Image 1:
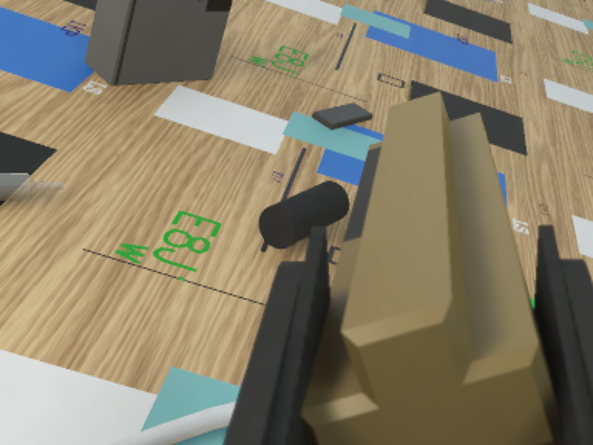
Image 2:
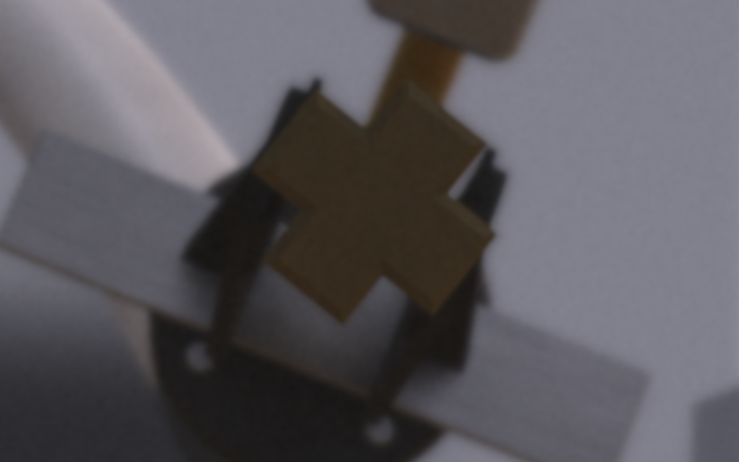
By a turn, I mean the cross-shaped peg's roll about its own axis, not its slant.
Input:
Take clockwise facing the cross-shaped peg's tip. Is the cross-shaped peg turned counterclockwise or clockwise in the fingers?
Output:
clockwise
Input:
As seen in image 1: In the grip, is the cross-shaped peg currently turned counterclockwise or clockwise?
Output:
counterclockwise
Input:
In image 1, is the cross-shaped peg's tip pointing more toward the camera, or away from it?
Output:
away
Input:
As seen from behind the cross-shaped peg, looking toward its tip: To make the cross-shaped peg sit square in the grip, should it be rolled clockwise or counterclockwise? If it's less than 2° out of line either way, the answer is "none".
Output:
clockwise
